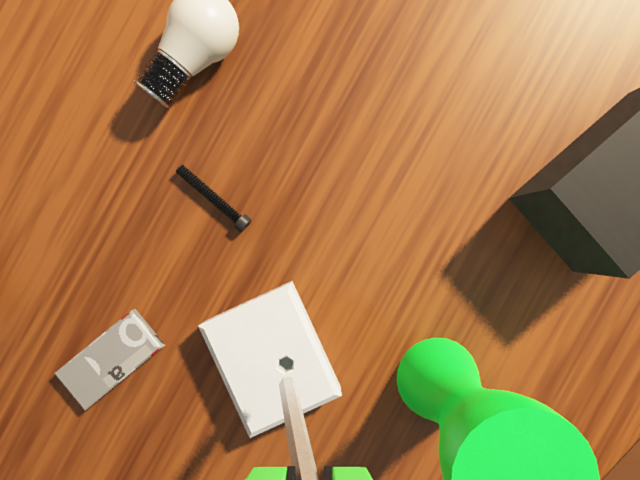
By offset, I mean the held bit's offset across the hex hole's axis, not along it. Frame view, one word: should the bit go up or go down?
up
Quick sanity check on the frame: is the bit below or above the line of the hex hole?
Below
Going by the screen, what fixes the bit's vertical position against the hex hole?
Bring it higher
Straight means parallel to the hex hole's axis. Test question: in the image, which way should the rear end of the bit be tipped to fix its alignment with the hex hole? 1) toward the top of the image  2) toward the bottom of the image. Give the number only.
1
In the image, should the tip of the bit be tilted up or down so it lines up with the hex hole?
down
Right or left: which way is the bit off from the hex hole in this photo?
It's off to the right.
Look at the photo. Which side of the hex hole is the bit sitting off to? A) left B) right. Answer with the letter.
B
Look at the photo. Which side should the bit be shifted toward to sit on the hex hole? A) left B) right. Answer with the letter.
A
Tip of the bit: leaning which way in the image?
Left
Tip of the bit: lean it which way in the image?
Right
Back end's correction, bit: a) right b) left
b
